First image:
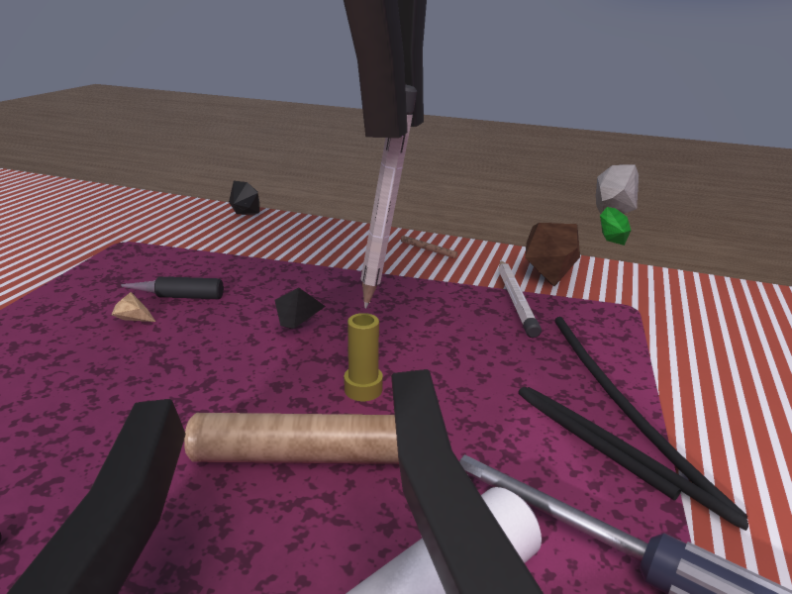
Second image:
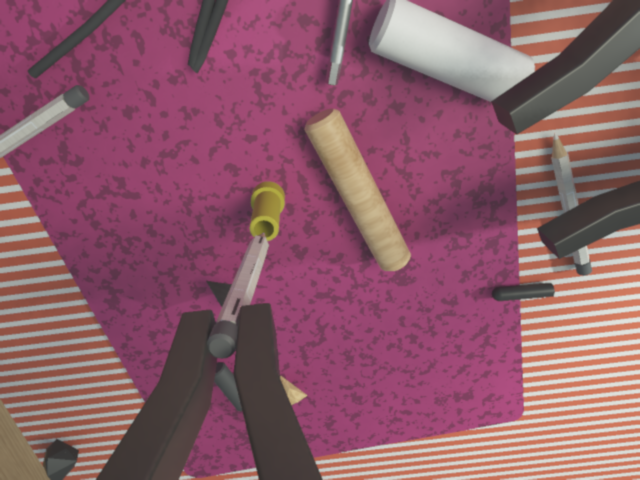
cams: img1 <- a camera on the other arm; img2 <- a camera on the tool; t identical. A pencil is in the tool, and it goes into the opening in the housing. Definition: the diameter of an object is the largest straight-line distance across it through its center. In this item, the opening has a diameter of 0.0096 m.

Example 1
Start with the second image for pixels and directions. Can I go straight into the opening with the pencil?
Not yet. Swing the pencil's back end 4.8 degrees right and 7.7 degrees away from the camera, pivoting on its leading end. Shift the pencil 1.2 mm away from the camera. Then slide it straight in.
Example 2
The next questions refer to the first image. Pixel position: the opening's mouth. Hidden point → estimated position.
(363, 320)
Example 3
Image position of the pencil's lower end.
(365, 307)
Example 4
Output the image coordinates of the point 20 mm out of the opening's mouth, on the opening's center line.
(363, 279)
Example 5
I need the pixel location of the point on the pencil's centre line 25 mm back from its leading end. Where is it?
(375, 256)
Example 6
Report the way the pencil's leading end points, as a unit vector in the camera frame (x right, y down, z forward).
[-0.18, 0.87, 0.46]
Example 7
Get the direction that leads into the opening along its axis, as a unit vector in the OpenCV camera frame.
[-0.02, 0.89, 0.46]
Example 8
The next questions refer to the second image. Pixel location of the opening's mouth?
(264, 229)
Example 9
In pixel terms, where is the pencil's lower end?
(263, 233)
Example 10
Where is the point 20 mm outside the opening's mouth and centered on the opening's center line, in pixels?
(261, 250)
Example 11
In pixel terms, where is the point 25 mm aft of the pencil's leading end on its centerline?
(255, 254)
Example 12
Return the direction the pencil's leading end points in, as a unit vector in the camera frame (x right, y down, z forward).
[0.03, -0.36, 0.93]
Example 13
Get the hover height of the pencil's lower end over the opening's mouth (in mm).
6.6
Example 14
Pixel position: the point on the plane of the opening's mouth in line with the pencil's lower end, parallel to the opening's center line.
(264, 227)
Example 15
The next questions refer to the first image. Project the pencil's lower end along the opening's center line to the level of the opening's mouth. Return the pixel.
(365, 320)
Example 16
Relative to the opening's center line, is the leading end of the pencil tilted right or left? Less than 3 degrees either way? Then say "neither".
left
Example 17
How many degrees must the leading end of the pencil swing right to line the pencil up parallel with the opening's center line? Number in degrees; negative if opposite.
9.0
